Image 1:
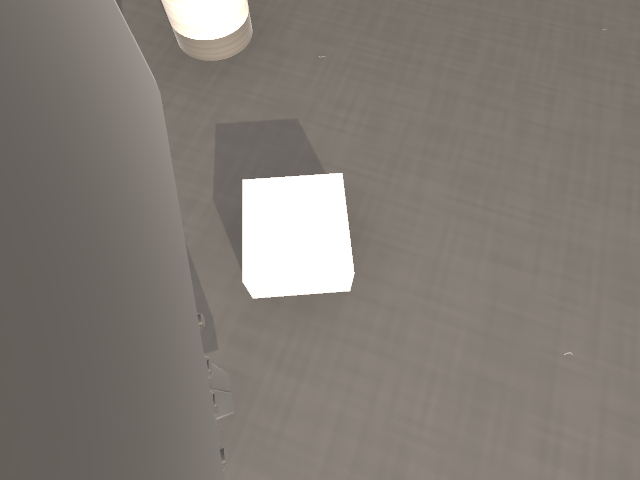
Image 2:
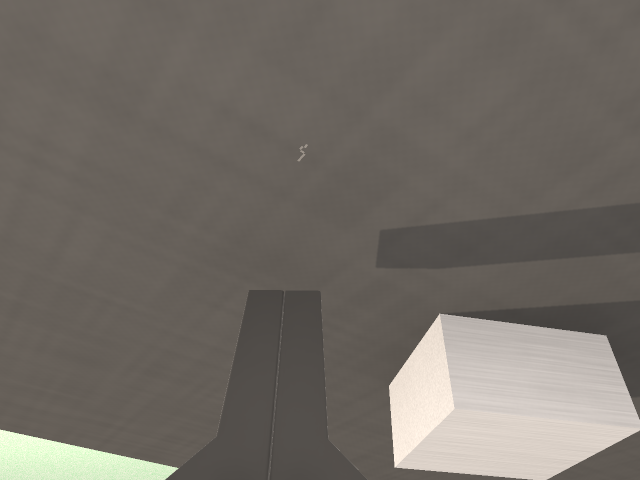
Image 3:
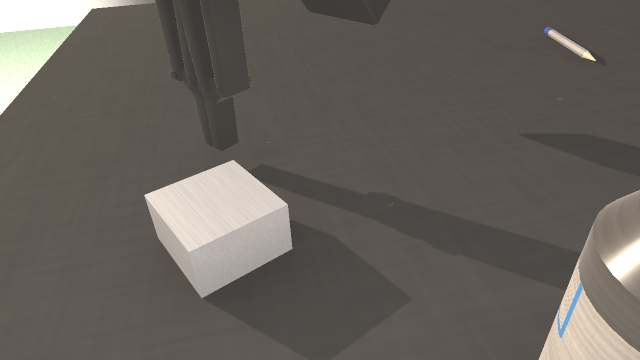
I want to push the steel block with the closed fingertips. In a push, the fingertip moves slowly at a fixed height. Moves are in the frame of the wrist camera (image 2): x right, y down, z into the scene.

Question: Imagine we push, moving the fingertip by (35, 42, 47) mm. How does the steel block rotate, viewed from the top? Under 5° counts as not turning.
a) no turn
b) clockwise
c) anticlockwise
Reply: c

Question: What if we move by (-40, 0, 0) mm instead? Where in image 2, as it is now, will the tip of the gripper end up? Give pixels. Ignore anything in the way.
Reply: (102, 308)

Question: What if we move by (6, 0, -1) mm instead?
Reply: (315, 308)

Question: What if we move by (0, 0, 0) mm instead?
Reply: (286, 307)

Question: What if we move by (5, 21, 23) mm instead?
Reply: (311, 374)
